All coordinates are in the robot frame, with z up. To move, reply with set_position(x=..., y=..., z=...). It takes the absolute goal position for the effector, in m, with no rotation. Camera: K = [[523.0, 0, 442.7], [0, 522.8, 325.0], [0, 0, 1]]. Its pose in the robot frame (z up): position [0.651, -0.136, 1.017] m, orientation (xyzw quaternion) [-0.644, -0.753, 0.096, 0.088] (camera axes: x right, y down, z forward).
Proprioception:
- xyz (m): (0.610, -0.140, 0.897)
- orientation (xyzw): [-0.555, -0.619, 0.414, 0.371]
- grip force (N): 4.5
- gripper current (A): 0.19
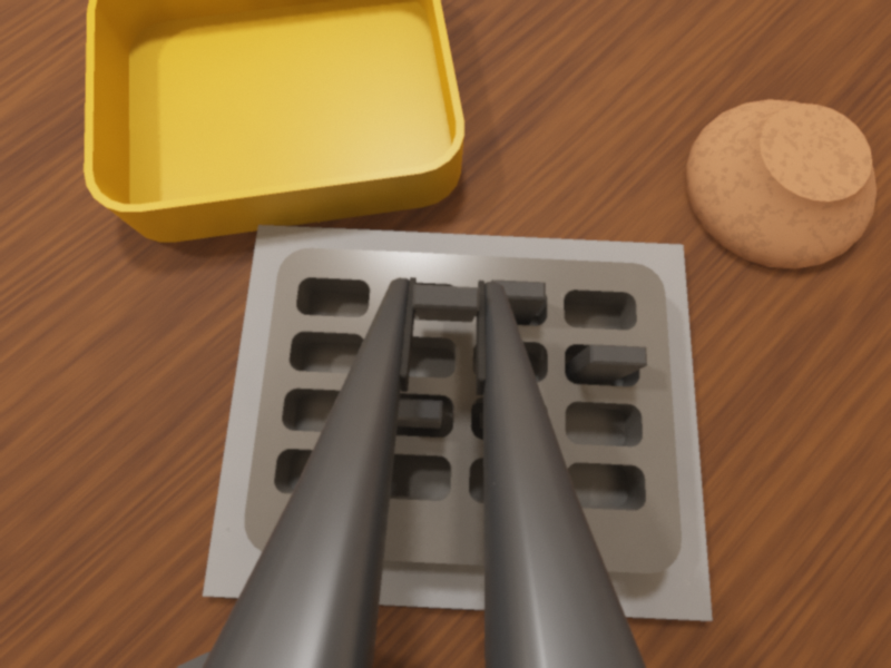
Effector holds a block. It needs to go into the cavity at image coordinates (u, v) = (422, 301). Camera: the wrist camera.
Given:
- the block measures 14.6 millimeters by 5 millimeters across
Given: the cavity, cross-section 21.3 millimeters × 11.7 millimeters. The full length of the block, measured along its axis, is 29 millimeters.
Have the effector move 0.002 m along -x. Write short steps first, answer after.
Now at (0.610, -0.140, 0.897)
Move by (-0.002, 0.000, 0.000)
x: 0.610 - 0.002 = 0.608
y: -0.140 + 0.000 = -0.140
z: 0.897 + 0.000 = 0.897
So: set_position(x=0.608, y=-0.140, z=0.897)
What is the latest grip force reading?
4.5 N
